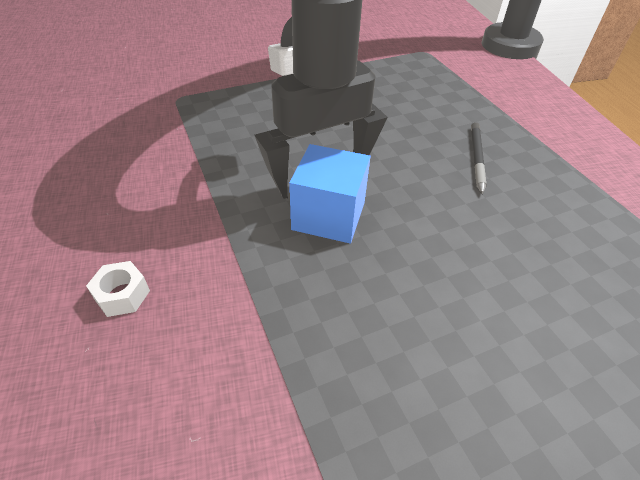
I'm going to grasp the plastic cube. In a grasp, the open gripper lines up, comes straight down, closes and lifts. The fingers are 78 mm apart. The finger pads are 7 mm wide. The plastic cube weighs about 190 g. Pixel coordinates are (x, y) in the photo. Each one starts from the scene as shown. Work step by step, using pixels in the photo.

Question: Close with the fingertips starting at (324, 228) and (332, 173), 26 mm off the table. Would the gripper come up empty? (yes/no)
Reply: Way in: clear.
The fingers overlap it by 34 mm from their tips.
Width at the pads: 61 mm
Once gripped, the pads press on it about 10° from head-on.
Weight: about 190 g
Center of mass: (330, 193), 1 mm horizontally from the middle of where it's gripped
The pads can hold that.
Answer: no

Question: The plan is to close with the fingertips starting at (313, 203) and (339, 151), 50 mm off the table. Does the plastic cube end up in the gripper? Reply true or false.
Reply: Way in: clear.
The fingers overlap it by 10 mm from their tips.
Width at the pads: 59 mm
Once gripped, the pads press on it head-on.
Weight: about 190 g
Center of mass: (330, 193), 4 mm horizontally from the middle of where it's gripped
The pads can hold that.
Answer: true

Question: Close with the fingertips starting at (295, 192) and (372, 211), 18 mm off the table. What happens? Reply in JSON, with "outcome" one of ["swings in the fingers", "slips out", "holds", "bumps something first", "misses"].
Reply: Way in: clear.
The fingers overlap it by 41 mm from their tips.
Width at the pads: 59 mm
Once gripped, the pads press on it head-on.
Weight: about 190 g
Center of mass: (330, 193), 2 mm horizontally from the middle of where it's gripped
The pads can hold that.
Answer: {"outcome": "holds"}

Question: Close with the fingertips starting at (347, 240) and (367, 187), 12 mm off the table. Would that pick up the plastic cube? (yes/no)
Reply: Way in: clear.
The fingers overlap it by 48 mm from their tips.
Width at the pads: 59 mm
Once gripped, the pads press on it head-on.
Weight: about 190 g
Center of mass: (330, 193), 29 mm horizontally from the middle of where it's gripped
The pads can hold that.
Answer: yes

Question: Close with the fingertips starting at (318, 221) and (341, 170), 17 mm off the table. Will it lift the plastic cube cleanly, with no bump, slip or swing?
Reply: Way in: a finger hits the plastic cube at (315, 186).
Answer: No

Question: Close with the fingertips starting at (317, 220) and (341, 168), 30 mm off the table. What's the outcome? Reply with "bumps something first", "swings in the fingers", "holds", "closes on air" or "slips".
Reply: Way in: clear.
The fingers overlap it by 29 mm from their tips.
Width at the pads: 59 mm
Once gripped, the pads press on it head-on.
Weight: about 190 g
Center of mass: (330, 193), 2 mm horizontally from the middle of where it's gripped
The pads can hold that.
Answer: holds
